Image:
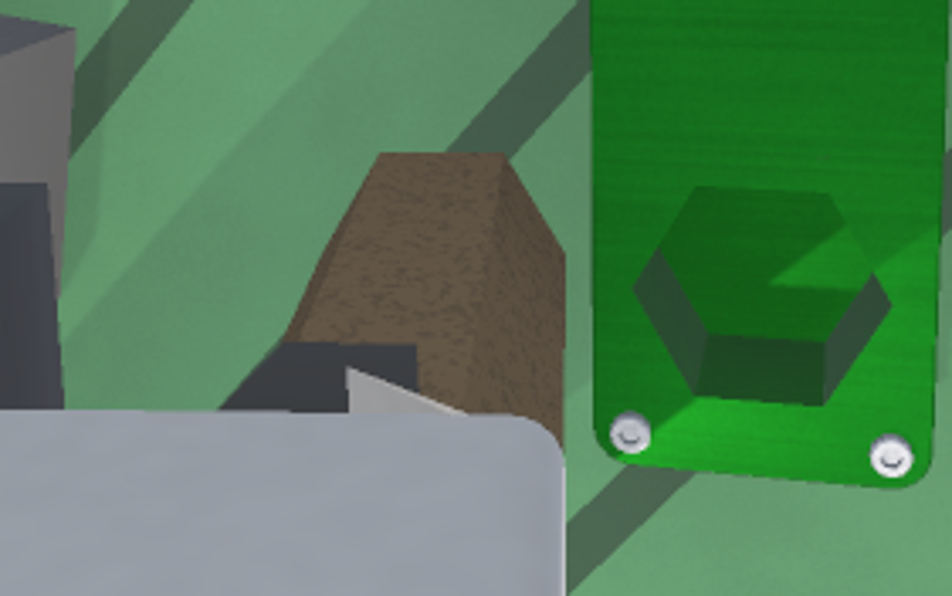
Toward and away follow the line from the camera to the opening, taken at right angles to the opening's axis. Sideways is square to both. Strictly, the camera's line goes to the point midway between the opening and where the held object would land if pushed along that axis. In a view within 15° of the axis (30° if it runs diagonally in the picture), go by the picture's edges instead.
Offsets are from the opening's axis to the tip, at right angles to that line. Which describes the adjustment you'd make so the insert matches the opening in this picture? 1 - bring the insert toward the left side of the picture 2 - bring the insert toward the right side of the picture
2

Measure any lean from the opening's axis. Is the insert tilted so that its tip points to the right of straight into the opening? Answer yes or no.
no

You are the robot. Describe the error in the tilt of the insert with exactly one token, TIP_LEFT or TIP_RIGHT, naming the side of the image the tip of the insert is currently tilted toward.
TIP_LEFT

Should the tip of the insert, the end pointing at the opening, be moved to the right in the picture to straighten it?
Yes
